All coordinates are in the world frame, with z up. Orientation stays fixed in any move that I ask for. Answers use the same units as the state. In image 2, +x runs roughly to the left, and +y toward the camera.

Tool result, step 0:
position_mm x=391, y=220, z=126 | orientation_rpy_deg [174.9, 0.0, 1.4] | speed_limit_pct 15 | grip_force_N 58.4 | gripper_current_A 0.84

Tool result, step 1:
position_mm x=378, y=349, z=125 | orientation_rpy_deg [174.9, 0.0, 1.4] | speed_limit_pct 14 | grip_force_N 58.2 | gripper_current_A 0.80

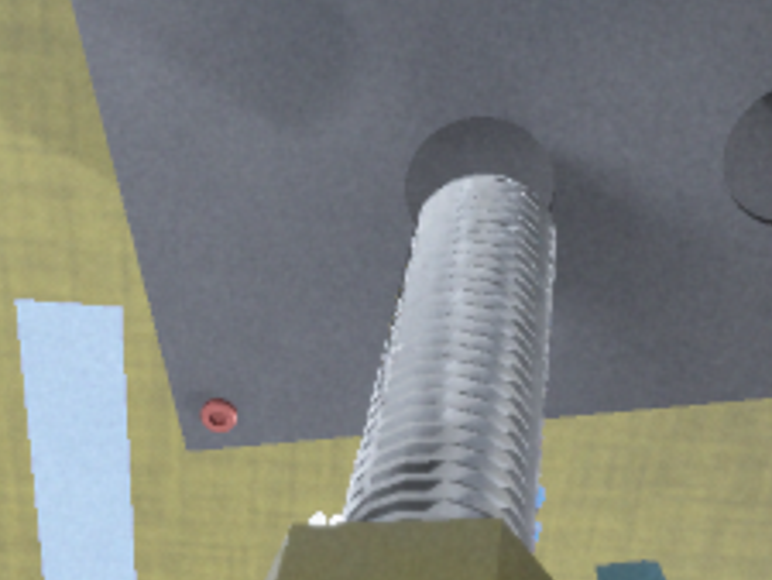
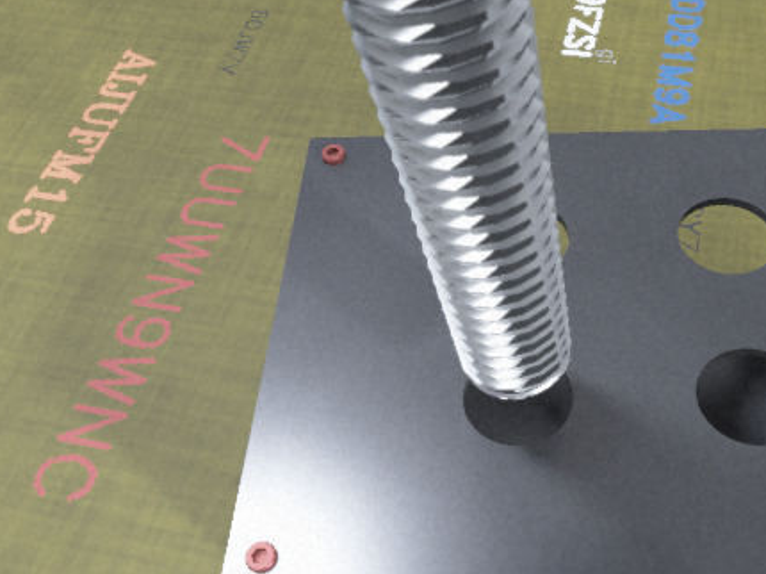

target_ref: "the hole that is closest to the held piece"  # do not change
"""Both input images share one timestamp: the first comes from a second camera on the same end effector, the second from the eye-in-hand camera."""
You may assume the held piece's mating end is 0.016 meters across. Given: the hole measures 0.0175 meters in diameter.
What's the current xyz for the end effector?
x=378, y=349, z=125
